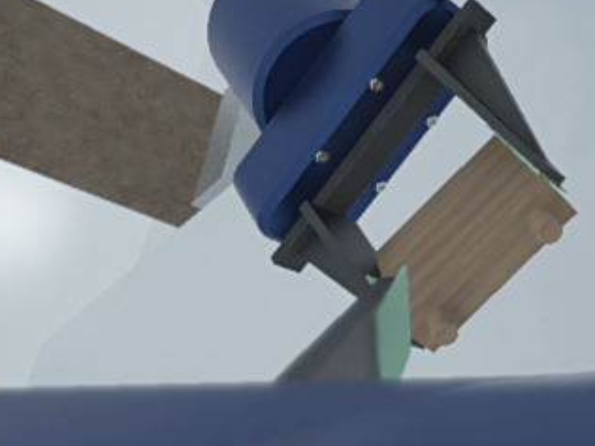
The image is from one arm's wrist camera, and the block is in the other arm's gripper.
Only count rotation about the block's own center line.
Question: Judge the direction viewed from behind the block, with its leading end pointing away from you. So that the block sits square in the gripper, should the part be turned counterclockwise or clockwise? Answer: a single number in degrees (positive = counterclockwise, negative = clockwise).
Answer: -8
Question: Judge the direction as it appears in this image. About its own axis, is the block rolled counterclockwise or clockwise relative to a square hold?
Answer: clockwise
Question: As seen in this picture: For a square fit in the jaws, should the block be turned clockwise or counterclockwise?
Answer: counterclockwise
